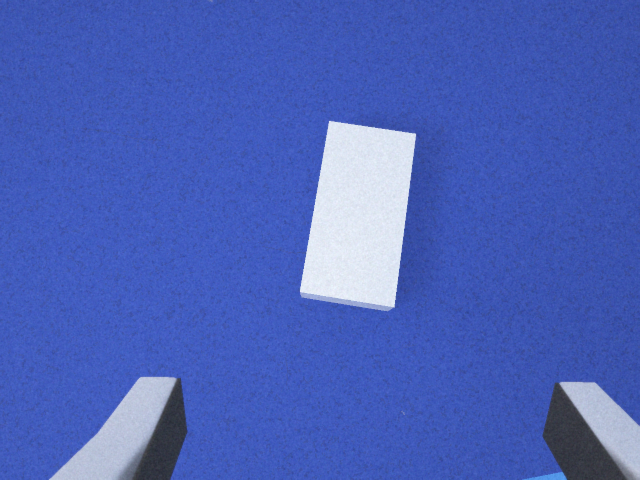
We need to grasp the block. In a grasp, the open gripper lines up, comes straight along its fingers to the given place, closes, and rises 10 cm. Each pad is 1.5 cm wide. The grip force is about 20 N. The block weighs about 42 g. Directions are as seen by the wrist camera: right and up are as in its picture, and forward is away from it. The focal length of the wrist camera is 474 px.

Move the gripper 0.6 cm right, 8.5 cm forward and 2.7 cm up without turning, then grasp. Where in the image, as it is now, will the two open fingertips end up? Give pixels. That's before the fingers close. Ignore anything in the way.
[261, 261] and [459, 263]

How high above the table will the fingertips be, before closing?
1.1 cm

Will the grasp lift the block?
Yes

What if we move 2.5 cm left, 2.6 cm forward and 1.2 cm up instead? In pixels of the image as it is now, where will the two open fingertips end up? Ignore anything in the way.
[117, 326] and [407, 330]

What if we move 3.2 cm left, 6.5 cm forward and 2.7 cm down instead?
[146, 416] and [368, 419]

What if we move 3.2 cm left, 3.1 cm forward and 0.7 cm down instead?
[103, 389] and [381, 393]

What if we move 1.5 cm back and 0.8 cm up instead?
[160, 389] and [588, 394]

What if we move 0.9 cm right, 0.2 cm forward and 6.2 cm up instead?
[229, 120] and [585, 123]
